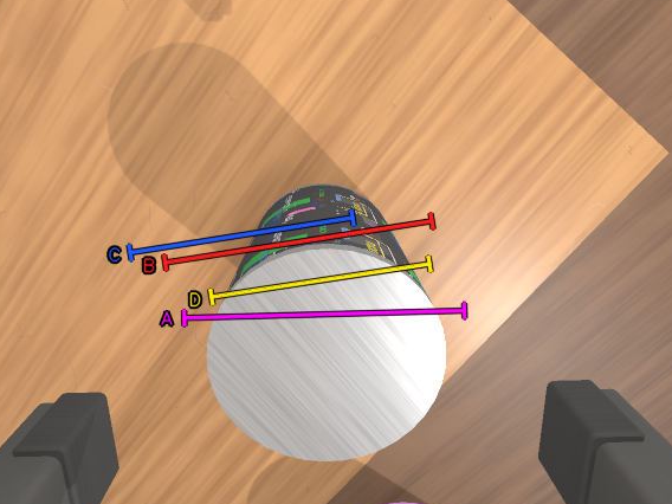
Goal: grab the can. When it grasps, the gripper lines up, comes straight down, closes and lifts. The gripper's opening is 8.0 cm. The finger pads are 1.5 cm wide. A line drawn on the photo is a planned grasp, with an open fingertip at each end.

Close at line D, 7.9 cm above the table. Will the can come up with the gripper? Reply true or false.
true
